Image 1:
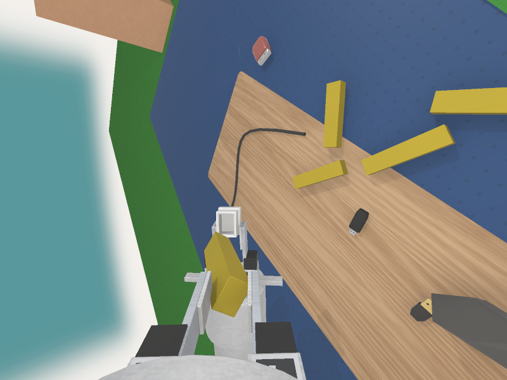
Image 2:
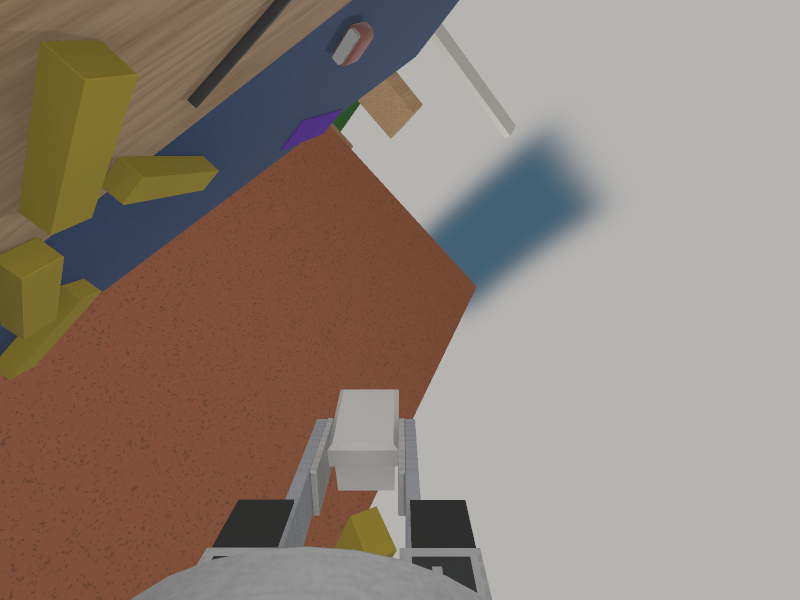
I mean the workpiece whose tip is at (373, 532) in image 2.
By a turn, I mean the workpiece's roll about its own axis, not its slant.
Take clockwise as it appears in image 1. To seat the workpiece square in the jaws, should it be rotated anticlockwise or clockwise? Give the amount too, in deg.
32° anticlockwise
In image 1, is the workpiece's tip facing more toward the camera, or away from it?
Away
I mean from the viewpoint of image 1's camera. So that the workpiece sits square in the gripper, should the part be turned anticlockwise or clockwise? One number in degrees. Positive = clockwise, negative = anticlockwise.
-32
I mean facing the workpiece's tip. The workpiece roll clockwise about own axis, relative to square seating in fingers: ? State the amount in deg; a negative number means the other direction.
-32
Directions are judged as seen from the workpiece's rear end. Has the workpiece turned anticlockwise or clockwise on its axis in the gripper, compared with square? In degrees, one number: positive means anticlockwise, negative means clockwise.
-32
